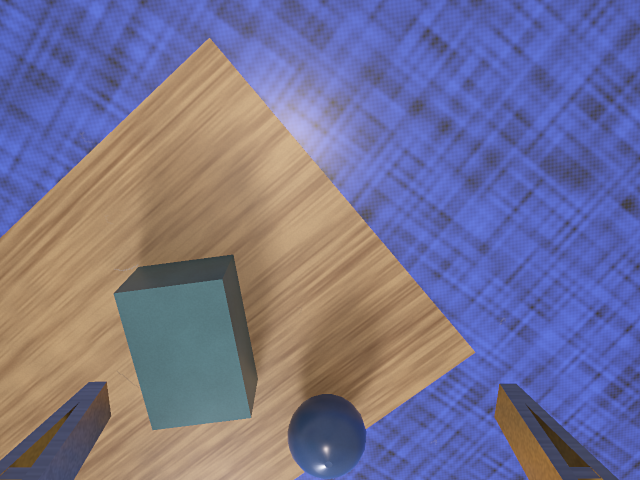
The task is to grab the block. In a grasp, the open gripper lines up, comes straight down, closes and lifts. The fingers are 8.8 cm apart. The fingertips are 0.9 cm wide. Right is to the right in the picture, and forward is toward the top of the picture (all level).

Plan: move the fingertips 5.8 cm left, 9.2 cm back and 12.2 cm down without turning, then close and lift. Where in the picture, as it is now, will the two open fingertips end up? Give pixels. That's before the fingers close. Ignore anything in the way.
[112, 406] and [282, 406]

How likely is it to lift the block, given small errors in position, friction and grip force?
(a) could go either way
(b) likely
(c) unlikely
a
